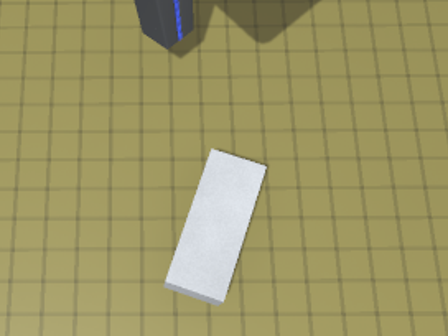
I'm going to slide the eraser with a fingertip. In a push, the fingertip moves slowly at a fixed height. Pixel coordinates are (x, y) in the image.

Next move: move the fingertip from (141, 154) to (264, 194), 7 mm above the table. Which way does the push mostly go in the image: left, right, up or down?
right

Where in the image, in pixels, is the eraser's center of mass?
(214, 227)

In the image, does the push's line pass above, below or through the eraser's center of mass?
Above it

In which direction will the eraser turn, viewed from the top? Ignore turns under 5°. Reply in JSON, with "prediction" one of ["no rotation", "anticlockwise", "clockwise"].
{"prediction": "clockwise"}
